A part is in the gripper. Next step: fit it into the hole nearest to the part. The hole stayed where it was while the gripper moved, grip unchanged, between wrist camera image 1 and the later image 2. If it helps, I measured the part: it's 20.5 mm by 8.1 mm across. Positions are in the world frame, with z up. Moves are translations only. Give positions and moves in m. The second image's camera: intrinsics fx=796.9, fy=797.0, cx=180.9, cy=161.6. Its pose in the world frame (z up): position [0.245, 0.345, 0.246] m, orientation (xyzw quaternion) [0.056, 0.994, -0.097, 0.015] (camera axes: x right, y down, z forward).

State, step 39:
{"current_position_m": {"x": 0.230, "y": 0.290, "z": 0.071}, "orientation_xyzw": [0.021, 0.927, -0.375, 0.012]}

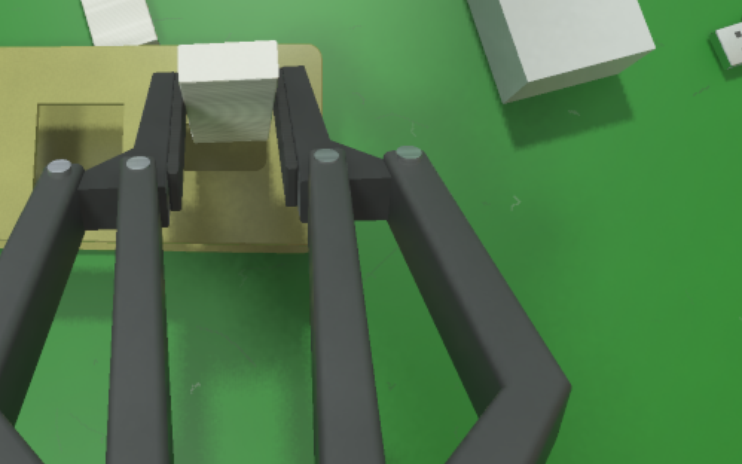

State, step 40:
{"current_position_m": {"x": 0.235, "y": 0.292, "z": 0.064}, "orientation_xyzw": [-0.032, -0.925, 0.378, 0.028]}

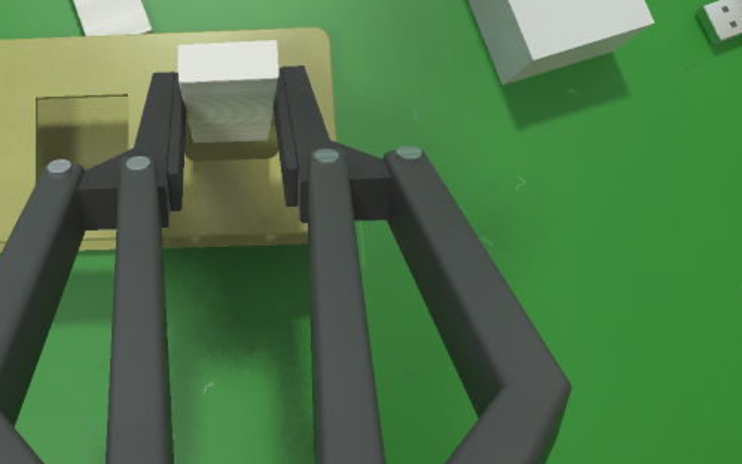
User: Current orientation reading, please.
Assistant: [-0.032, -0.925, 0.378, 0.028]

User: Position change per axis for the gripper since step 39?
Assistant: {"x": 0.005, "y": 0.002, "z": -0.007}

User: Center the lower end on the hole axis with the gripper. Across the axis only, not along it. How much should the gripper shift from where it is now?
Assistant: {"x": 0.000, "y": 0.002, "z": 0.000}
